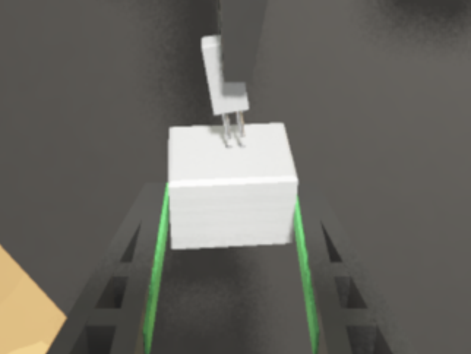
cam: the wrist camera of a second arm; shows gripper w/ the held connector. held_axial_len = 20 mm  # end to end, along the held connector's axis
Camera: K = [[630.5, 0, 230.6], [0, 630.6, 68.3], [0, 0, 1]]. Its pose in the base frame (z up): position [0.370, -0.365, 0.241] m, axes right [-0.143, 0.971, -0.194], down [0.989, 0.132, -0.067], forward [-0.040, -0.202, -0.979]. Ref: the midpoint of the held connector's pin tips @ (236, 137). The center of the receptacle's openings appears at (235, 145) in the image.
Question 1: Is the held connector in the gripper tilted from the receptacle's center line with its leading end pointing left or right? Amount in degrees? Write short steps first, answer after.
Leading end at (236, 137)
20 mm back along its center line: (219, 41)
If it were straight, that would be at (237, 41)
The difference has a component of 17.8 px left
At about 5.96 px/mm, that's 17.8 / 5.96 = 3.0 mm
Its back end leans asin(3.0 / 20) = 9° that way, so its leading end points right
Answer: right, 9°
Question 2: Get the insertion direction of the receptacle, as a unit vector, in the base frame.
[0.83, 0.00, -0.56]
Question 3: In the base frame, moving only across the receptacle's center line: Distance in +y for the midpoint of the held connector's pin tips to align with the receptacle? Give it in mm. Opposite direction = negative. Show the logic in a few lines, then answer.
Move right ≈ -0.1 mm, along [-0.13, 0.97, -0.19]
Move away from the camera ≈ 2.9 mm, along [-0.55, -0.22, -0.81]
y: -0.1 × 0.97 + 2.9 × -0.22 = -0.7 mm
Answer: -0.7
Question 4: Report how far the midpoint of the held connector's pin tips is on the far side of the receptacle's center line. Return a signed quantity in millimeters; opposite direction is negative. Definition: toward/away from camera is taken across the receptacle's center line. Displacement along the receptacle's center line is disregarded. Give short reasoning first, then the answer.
Leading end at (236, 137), receptacle at (235, 145)
Gap along the axis ≈ 4.3 mm
Pushed straight in, it lands at (235, 155)
Its miss has a component of 9.6 px towards the camera
Scale that way ≈ 3.31 px/mm
Offset = 9.6 / 3.31 = 2.9 mm
Answer: -2.9
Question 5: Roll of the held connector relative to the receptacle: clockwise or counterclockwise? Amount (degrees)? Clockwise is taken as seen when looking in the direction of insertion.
Hard to tell from this view: probably between 24° clockwise and 6° counterclockwise. I'd look again from closer, or from another side.
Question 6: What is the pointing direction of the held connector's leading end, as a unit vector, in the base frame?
[0.81, 0.15, -0.56]
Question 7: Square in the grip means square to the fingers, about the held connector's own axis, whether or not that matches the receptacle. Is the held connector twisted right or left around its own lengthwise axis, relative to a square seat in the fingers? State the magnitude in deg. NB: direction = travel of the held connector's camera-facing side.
Unclear from this view: probably between 18° left and 12° right. A closer look or another angle would help.
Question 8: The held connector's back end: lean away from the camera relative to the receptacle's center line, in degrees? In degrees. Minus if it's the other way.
1
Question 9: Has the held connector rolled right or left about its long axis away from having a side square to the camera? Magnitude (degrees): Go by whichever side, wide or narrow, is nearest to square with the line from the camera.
Hard to tell from this view: probably between 9° left and 21° right. A closer look or another angle would help.
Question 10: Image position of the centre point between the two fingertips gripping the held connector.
(234, 62)
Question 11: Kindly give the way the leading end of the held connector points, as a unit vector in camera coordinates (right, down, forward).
[0.14, 0.86, 0.49]
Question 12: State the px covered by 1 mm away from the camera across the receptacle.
3.2
